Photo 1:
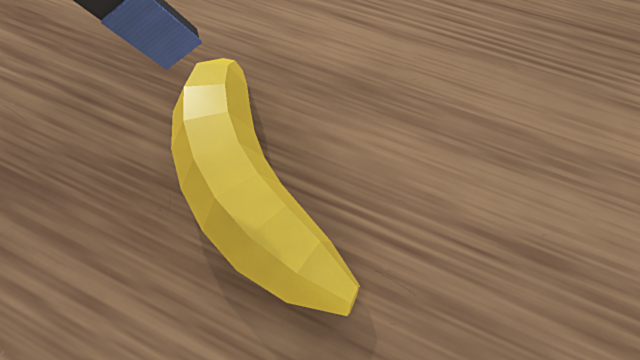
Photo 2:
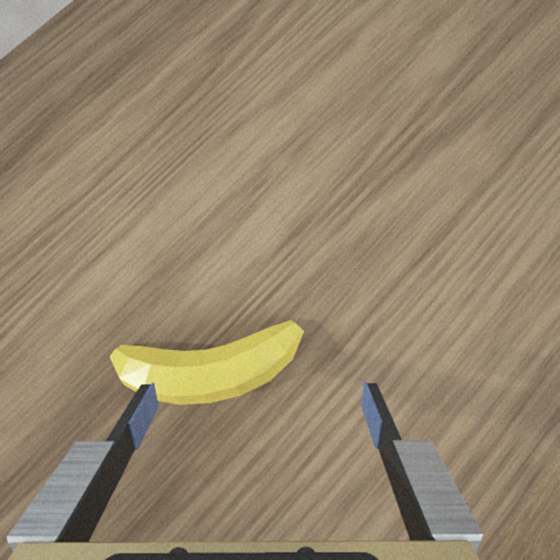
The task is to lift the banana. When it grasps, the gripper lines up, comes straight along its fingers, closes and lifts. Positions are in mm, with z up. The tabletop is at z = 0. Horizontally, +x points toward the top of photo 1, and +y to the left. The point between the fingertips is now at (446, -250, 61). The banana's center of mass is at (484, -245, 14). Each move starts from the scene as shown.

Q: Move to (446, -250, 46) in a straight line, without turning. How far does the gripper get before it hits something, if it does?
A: All the way

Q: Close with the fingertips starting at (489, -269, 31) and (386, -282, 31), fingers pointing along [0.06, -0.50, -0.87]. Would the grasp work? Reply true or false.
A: false

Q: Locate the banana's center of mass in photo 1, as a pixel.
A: (237, 169)

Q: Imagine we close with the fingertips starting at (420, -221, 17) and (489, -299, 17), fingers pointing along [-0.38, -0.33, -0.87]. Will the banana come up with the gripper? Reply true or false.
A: true

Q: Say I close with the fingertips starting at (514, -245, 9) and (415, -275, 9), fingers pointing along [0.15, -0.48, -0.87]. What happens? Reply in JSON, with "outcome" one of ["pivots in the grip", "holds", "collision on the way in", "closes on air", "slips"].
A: {"outcome": "collision on the way in"}

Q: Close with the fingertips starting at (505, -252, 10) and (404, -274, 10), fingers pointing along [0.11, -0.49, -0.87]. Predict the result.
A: A finger hits the banana on the way in.

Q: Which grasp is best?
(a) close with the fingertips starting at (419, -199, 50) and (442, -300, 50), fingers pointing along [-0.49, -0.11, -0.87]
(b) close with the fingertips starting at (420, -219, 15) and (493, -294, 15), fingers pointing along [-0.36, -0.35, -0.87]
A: (b)

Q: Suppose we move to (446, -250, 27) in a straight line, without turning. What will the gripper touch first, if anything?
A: The banana

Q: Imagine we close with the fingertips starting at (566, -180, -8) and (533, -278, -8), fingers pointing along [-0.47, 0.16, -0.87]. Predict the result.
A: A finger hits the table on the way in.

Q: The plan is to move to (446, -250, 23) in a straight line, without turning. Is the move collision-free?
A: No.

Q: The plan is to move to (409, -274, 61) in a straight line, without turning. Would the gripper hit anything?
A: No.

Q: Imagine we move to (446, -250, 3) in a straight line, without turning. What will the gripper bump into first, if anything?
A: The banana
